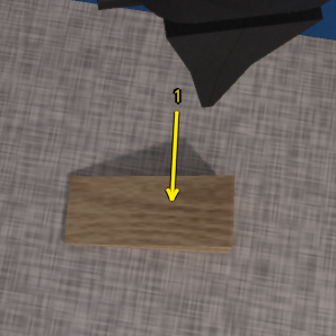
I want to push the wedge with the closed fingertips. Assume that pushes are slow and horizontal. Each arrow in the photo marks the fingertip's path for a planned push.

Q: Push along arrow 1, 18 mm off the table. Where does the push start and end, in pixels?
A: From (176, 112) to (171, 199)

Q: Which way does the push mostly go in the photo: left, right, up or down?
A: down

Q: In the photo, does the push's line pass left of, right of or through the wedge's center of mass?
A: Through it

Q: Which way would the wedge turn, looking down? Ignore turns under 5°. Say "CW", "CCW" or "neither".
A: neither
